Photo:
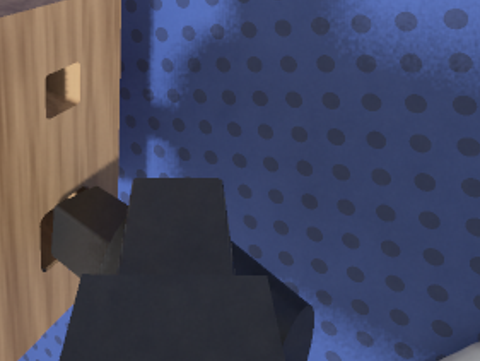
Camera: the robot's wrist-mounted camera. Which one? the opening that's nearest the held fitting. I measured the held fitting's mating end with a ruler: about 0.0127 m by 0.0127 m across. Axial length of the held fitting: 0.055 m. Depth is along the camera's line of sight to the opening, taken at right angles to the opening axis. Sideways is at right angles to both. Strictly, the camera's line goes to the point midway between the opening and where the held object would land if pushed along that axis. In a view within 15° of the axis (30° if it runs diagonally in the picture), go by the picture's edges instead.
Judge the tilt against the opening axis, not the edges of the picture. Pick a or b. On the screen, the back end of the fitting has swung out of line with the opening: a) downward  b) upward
a
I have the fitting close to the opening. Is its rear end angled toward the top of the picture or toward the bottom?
Bottom
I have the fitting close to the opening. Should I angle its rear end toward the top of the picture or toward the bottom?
Top
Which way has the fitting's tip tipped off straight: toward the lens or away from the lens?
Away from the lens, by 5.5°.
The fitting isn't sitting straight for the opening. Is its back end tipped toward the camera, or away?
Toward
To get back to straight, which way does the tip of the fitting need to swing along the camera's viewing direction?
Toward the camera
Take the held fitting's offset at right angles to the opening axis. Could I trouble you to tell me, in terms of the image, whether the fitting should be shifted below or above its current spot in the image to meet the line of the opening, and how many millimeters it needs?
Below, 2.4 mm
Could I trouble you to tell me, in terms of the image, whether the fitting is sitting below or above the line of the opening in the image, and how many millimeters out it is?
Above, 2.4 mm
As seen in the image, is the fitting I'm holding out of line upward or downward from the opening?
upward
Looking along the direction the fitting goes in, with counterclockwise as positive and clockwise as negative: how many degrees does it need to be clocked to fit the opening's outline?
6.8°
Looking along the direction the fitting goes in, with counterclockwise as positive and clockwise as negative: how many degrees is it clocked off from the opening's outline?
-6.8°
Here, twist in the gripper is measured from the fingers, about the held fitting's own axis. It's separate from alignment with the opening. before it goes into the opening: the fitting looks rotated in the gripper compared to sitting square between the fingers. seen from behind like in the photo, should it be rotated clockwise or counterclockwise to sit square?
counterclockwise
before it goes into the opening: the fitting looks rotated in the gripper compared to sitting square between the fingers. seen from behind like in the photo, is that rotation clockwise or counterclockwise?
clockwise
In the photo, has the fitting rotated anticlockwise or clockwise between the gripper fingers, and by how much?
It has rotated 7.2° clockwise between the fingers.
